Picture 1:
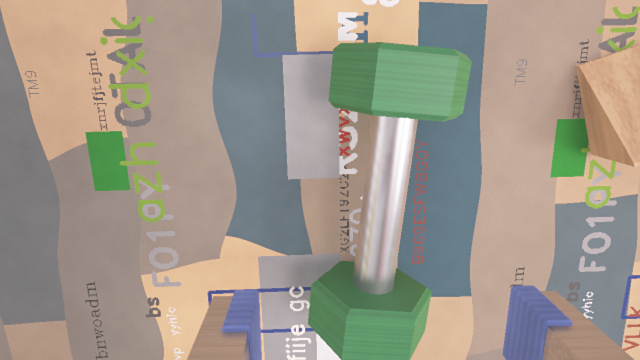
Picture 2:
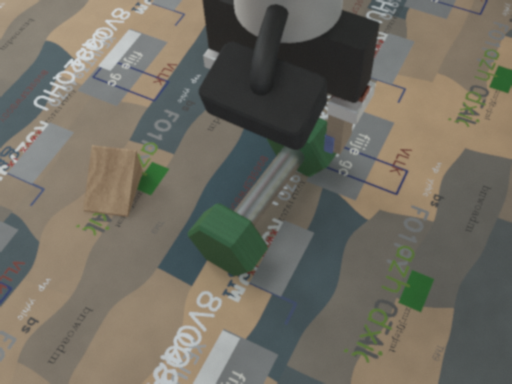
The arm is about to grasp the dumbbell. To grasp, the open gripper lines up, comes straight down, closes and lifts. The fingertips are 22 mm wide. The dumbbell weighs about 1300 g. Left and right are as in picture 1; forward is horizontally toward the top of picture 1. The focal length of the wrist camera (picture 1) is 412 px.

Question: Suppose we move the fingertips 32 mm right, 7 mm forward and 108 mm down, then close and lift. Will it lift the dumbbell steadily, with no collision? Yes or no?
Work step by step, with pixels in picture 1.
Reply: Open fingertips: (339, 199) and (474, 197)
Their height above the table: 29 mm
Way in: clear.
The fingers overlap it by 15 mm from their tips.
Width at the pads: 23 mm
Once gripped, the pads press on it head-on.
Weight: about 1300 g
Center of mass: (383, 202), 1 mm horizontally from the middle of where it's gripped
The pads can hold that.
Answer: Yes
